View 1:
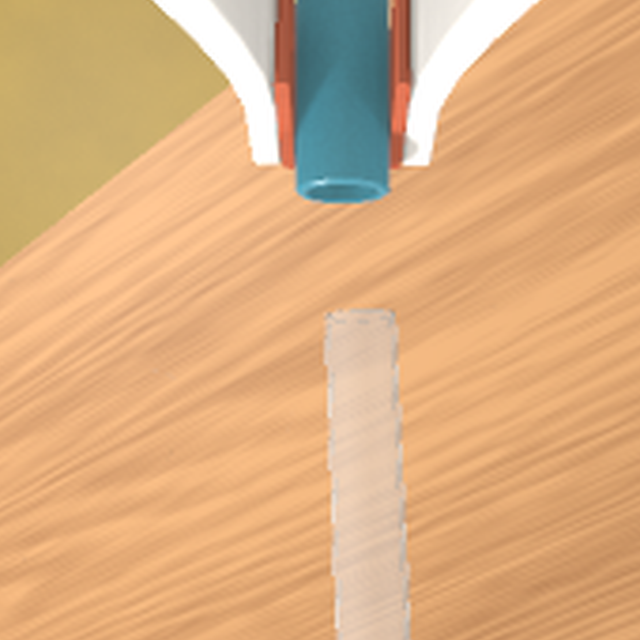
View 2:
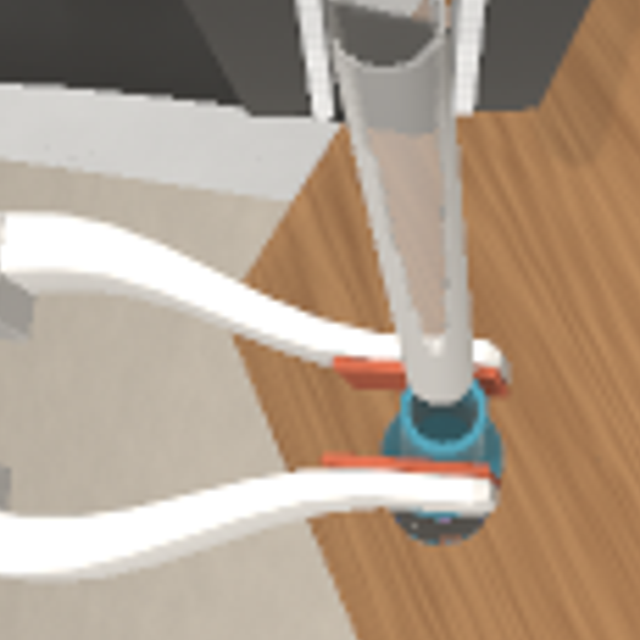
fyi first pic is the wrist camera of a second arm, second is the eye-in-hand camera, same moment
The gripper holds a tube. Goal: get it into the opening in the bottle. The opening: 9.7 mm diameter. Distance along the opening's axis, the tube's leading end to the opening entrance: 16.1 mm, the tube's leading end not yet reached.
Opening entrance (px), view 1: [342, 193]
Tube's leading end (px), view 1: [360, 315]
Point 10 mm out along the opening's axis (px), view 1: [342, 269]
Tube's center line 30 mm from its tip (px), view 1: [370, 556]
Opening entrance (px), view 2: [443, 409]
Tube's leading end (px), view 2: [440, 371]
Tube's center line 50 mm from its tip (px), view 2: [422, 256]
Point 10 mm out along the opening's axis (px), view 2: [444, 396]
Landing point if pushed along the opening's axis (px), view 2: [439, 394]
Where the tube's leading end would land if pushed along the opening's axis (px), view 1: [359, 191]
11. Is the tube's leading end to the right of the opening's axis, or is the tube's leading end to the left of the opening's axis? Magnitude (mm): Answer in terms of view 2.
Left, 0.6 mm
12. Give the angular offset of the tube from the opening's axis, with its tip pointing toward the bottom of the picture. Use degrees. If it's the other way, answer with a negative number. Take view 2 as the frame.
2
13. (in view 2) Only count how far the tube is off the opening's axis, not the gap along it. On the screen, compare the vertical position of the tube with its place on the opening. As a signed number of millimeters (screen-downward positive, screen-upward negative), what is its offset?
-2.3 mm
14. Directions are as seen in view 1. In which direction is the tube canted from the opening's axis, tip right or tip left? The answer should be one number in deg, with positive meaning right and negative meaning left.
-2
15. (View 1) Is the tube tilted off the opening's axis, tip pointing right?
No
